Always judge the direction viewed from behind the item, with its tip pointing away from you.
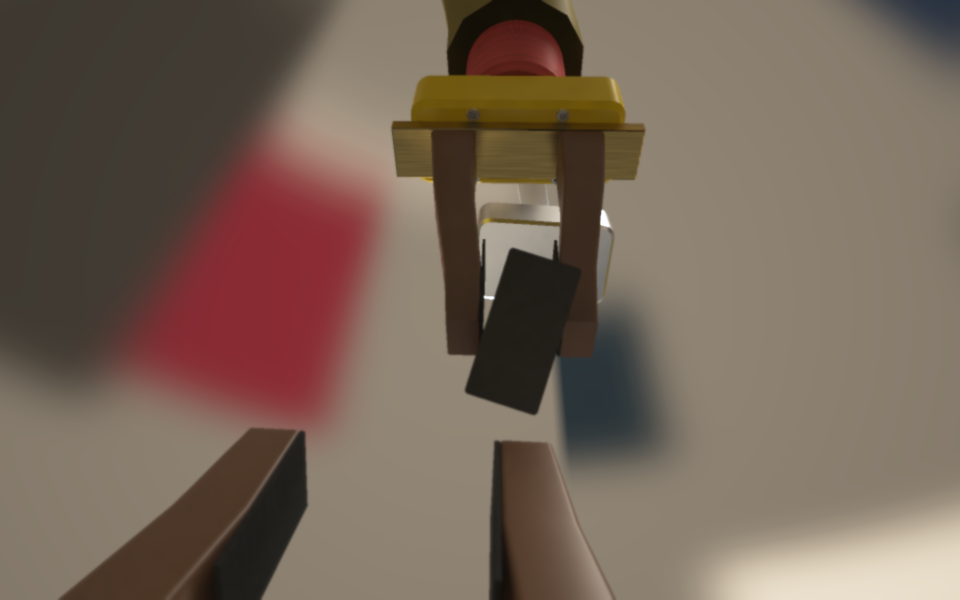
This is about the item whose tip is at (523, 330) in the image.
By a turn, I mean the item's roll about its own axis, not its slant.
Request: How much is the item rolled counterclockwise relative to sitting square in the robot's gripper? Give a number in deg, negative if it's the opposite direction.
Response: 17
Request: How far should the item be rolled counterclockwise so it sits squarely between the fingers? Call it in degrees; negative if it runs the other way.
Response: -17
